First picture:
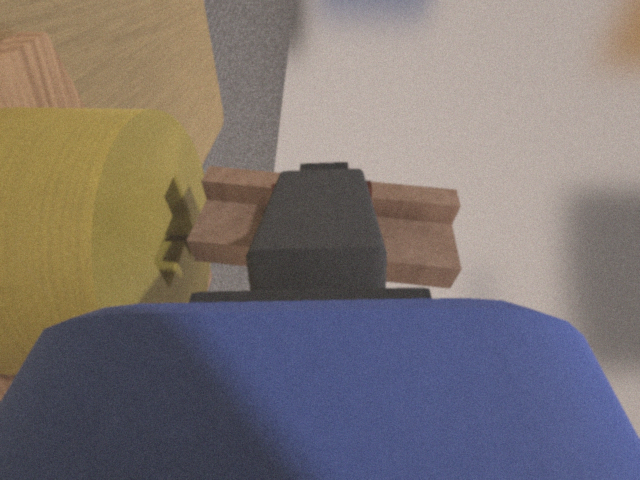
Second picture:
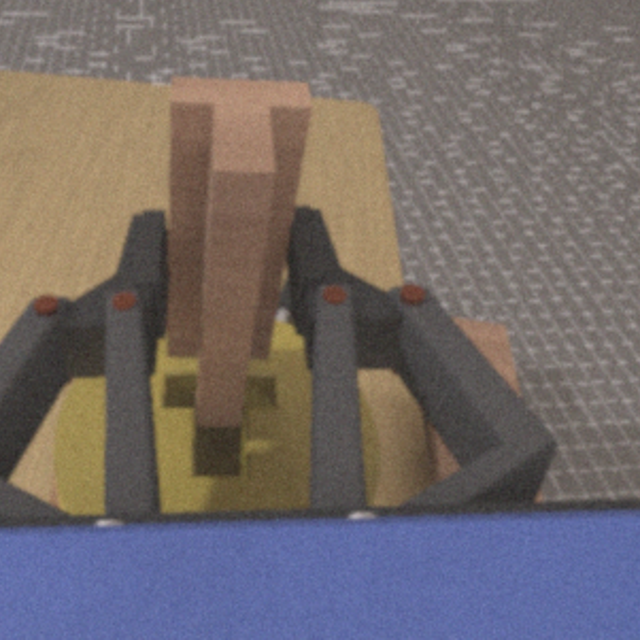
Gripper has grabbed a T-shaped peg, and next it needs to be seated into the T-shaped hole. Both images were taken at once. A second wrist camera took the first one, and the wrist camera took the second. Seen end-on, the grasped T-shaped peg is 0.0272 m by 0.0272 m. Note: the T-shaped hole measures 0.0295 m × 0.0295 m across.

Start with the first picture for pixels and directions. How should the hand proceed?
Tilt the T-shaped peg's rear end 5° up in the image and 3° farther from the camera, pivoting on its tip. Shift the T-shaped peg 6 mm down in the image and 4 mm closer to the camera. Then slide it straight in.

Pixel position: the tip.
(204, 221)

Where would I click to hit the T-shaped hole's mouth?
(176, 238)

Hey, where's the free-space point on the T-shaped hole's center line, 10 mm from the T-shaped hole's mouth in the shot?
(206, 238)

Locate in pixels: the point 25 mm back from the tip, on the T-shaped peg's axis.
(275, 228)

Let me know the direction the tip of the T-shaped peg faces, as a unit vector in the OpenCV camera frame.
[-0.99, -0.10, 0.04]

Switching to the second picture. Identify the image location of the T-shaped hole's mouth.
(220, 420)

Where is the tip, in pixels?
(217, 376)

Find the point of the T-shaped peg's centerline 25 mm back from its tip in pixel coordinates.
(223, 318)

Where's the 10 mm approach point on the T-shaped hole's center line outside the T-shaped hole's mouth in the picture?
(222, 396)

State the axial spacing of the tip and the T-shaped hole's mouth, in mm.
8

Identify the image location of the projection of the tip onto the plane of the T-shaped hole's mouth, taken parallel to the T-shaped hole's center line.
(216, 396)

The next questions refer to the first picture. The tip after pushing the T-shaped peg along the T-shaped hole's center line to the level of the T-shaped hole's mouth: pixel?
(181, 220)
